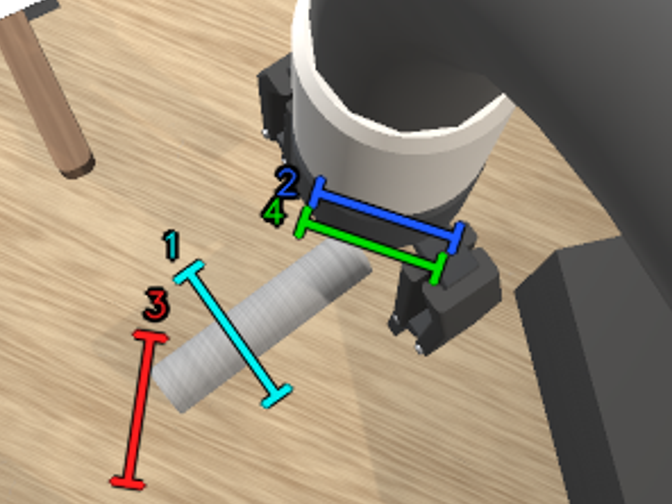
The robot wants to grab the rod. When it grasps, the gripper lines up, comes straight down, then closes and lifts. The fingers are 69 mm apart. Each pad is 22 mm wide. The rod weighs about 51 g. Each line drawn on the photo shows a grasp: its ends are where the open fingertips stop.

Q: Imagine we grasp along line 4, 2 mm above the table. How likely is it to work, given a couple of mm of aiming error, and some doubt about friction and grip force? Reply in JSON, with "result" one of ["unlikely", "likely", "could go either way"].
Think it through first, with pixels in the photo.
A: Open fingertips: (303, 222) and (438, 268)
Way in: clear.
The fingers overlap it by 23 mm from their tips.
They only catch its edge, so the first finger pushes it aside.
Answer: {"result": "unlikely"}
